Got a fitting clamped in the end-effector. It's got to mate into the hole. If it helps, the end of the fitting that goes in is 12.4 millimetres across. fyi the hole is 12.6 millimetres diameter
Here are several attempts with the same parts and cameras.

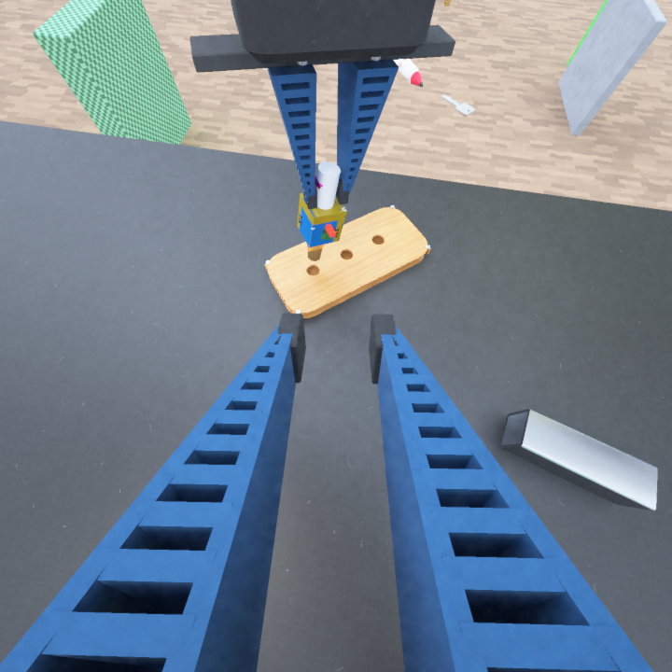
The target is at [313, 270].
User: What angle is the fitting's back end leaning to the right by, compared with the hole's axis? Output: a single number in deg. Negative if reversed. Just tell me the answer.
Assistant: 10
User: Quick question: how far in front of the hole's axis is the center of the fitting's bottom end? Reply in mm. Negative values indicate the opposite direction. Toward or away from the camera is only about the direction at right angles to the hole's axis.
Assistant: -4
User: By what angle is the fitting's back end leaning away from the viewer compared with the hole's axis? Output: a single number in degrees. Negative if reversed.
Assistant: 3
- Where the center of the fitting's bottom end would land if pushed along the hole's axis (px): [314, 266]

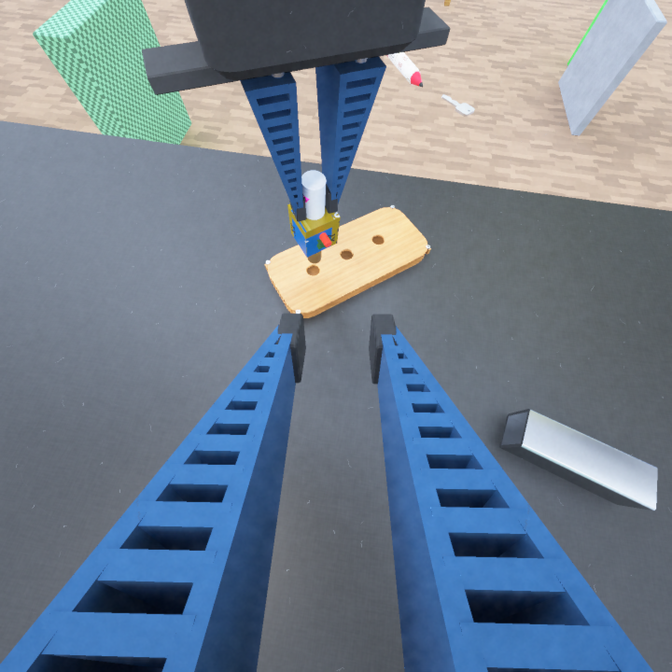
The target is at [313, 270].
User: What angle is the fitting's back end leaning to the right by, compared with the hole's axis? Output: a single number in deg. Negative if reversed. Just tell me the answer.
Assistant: 2
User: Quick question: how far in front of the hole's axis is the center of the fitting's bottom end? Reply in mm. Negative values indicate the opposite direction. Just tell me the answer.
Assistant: 5
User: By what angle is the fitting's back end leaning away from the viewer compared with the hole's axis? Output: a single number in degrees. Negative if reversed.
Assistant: -6
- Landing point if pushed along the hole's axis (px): [315, 274]

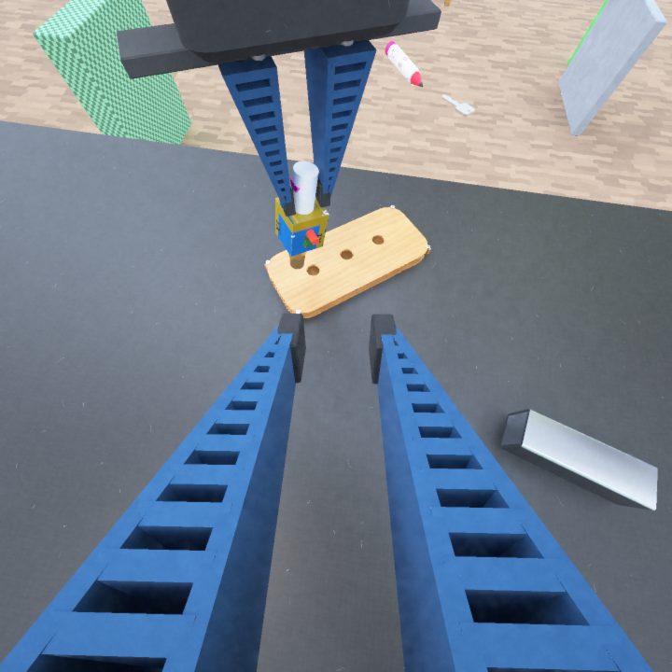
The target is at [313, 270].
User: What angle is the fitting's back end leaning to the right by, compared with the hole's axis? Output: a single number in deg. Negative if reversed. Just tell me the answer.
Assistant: 10
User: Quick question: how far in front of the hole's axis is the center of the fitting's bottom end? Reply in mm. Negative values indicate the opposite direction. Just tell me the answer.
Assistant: 14
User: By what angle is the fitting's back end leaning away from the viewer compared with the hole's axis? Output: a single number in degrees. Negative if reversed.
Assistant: 2
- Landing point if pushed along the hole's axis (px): [300, 283]

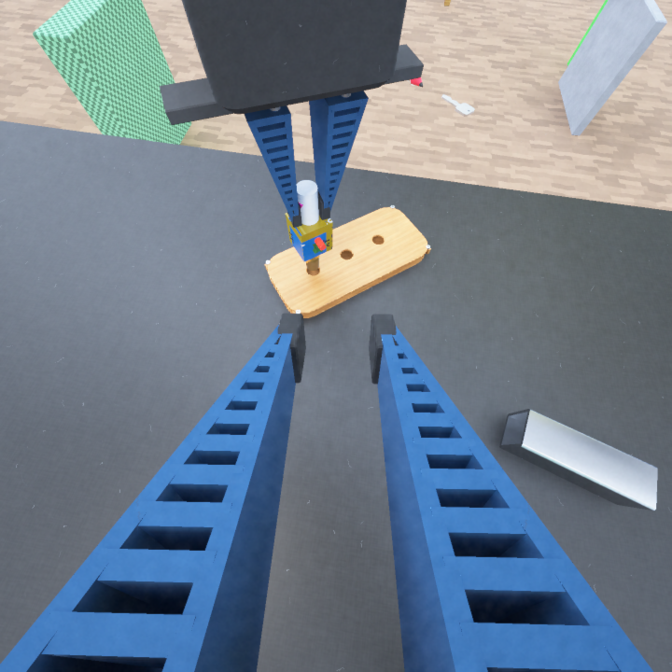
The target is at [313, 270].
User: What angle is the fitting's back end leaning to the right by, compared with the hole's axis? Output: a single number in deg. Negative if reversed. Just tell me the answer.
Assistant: 0
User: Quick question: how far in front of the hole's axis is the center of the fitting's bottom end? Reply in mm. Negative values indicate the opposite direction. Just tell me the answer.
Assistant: 0
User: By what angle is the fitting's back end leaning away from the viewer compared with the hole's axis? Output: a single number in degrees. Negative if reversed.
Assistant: 0
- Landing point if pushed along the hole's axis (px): [313, 269]

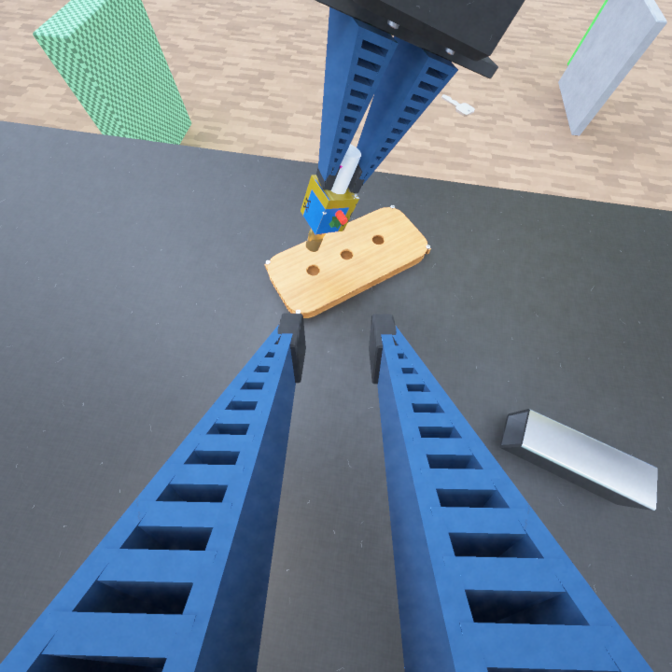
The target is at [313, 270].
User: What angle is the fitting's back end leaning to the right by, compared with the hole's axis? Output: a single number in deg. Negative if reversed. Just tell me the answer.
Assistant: 20
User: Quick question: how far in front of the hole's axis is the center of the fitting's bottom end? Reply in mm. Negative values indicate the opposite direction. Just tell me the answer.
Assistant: -2
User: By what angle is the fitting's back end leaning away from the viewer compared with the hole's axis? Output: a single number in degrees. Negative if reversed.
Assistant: 5
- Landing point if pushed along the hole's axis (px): [313, 268]
